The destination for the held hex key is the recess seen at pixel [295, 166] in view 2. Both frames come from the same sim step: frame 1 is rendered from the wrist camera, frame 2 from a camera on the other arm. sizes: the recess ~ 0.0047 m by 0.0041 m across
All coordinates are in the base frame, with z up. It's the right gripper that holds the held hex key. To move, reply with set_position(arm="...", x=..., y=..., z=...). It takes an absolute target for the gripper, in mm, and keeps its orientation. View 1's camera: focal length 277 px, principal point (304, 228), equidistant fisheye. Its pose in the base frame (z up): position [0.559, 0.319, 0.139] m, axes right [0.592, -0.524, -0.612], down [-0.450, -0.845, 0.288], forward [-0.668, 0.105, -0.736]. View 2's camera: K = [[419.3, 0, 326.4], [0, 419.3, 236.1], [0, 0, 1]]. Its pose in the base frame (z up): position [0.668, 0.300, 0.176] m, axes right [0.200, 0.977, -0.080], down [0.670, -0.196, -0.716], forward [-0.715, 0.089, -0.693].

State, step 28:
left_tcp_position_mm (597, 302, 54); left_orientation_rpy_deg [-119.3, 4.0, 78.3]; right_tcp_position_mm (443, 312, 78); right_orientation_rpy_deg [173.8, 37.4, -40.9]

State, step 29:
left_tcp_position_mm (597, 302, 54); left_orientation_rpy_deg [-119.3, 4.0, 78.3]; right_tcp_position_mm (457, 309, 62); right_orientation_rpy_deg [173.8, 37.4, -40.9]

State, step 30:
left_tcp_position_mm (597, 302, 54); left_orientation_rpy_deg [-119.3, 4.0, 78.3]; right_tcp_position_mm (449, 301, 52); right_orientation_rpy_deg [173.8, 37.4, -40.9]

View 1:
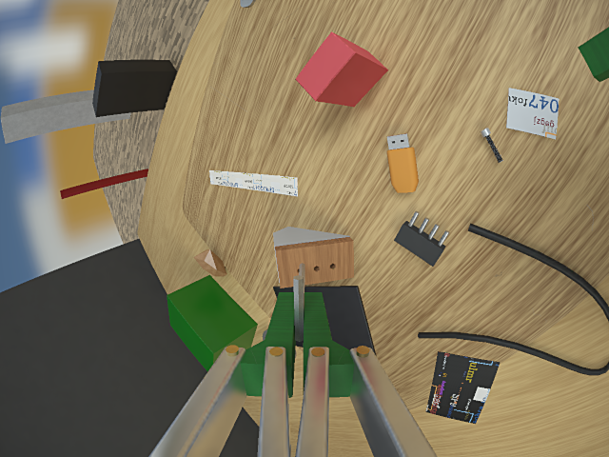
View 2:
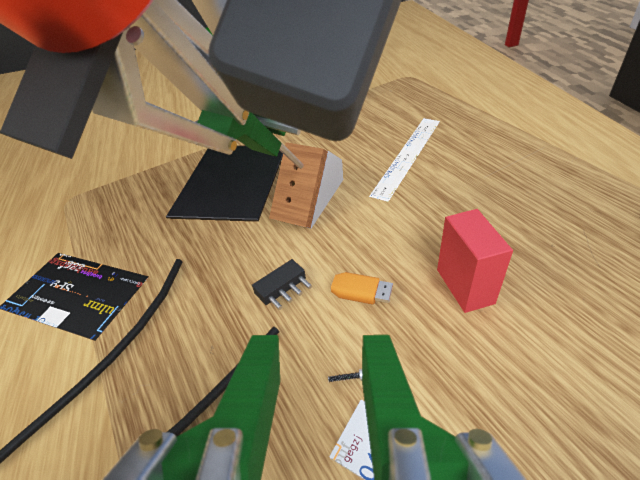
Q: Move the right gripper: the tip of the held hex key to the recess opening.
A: set_position(arm="right", x=433, y=298, z=41)
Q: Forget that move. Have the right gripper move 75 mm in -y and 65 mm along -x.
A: set_position(arm="right", x=384, y=226, z=52)
